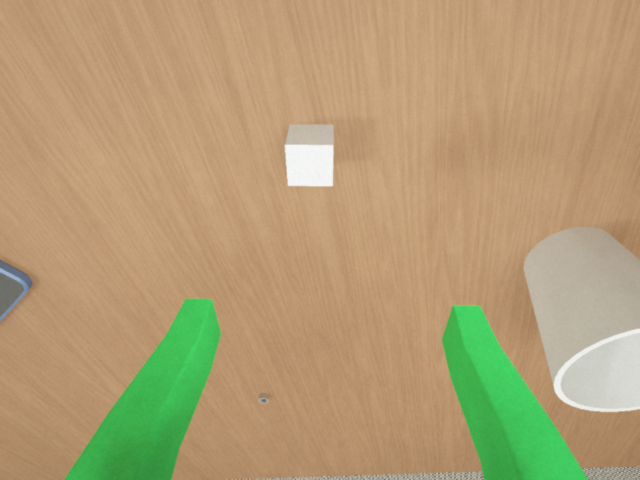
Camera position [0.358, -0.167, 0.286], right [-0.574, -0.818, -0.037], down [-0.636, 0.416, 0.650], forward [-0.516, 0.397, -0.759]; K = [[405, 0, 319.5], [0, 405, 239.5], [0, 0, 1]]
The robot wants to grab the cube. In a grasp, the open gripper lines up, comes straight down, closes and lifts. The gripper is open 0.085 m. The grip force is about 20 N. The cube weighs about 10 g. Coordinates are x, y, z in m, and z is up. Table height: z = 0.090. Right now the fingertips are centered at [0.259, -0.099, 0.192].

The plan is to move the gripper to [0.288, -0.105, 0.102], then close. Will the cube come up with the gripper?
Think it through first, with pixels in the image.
Open fingertips: [227, 140] and [397, 142]
Their height above the table: 0.012 m
Way in: clear.
The fingers overlap it by 0.011 m from their tips.
Width at the pads: 0.021 m
Once gripped, the pads press on it head-on.
Weight: about 10 g
Center of mass: [310, 154], 0.006 m horizontally from the middle of where it's gripped
The pads can hold that.
Answer: Yes.
